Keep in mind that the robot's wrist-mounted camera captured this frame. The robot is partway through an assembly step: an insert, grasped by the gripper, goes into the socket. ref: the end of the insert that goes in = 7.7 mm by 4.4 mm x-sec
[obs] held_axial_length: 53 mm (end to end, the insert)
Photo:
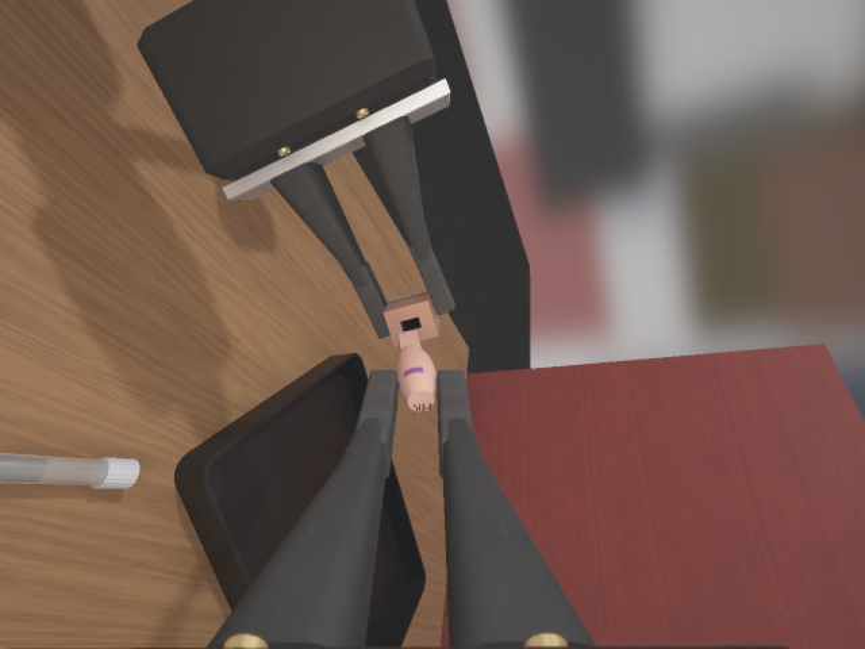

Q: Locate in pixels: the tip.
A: (407, 335)

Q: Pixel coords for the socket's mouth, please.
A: (410, 324)

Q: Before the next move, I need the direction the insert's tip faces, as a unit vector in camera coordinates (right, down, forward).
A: [-0.13, -0.35, 0.93]

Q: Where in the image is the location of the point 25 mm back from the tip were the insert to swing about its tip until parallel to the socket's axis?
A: (401, 358)

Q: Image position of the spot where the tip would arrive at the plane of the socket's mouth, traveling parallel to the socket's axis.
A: (409, 329)

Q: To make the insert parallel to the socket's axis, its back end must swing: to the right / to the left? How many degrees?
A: left, 9°

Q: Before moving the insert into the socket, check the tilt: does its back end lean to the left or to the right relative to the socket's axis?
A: right

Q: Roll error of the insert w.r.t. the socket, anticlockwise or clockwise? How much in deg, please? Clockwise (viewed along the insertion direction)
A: clockwise, 16°

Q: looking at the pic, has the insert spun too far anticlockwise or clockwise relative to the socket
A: clockwise

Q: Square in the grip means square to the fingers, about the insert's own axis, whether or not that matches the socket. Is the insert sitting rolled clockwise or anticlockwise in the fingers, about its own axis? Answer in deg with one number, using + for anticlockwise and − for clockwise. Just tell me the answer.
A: 0

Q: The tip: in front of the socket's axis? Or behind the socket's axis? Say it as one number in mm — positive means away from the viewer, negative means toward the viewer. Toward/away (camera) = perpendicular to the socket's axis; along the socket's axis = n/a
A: 2.3

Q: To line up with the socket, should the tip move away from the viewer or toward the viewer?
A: toward

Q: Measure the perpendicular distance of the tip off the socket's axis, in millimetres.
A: 2.4 mm
